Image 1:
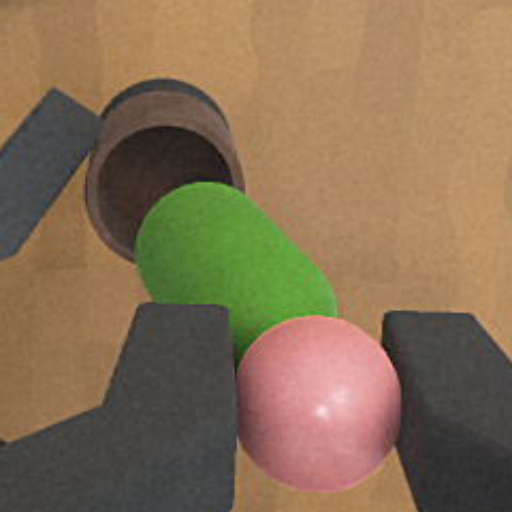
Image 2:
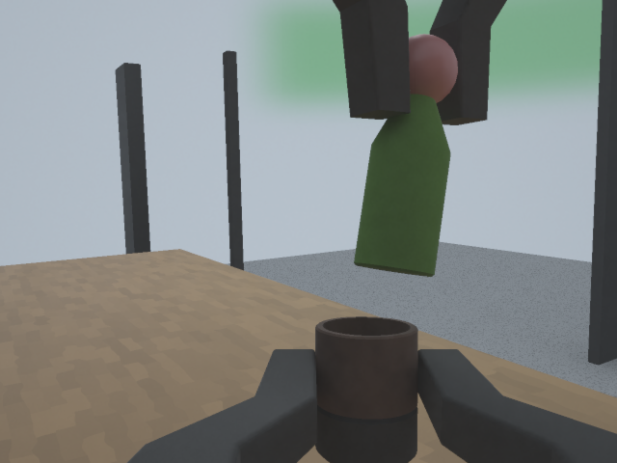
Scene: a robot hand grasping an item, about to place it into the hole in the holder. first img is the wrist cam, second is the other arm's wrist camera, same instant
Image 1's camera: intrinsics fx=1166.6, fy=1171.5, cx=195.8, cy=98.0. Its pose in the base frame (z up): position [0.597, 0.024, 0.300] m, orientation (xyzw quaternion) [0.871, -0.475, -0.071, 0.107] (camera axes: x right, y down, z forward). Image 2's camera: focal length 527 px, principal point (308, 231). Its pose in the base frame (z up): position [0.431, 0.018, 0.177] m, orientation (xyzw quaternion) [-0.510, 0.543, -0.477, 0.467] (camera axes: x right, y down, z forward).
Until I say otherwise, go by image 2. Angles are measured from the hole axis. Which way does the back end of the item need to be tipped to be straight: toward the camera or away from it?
The back end needs to be tipped toward the camera.
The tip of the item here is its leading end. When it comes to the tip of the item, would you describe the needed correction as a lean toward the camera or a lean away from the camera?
Away
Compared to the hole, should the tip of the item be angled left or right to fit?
Right.
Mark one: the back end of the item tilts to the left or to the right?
right
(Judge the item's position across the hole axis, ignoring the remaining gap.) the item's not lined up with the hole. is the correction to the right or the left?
to the left
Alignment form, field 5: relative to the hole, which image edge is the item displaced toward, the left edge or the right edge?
Right edge
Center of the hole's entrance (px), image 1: (165, 193)
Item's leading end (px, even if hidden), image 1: (201, 247)
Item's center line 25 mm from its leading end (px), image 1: (253, 317)
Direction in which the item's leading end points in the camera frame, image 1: [-0.23, -0.19, 0.95]
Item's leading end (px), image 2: (393, 271)
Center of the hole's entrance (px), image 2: (366, 325)
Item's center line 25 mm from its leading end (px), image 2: (408, 162)
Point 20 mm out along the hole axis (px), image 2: (366, 237)
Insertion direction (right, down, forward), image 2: [0.00, 1.00, 0.03]
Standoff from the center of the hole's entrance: 12 mm
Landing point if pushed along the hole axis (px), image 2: (393, 326)
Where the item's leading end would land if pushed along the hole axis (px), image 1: (197, 218)
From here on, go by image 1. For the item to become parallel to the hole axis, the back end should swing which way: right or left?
Left
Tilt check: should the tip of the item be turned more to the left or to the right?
right
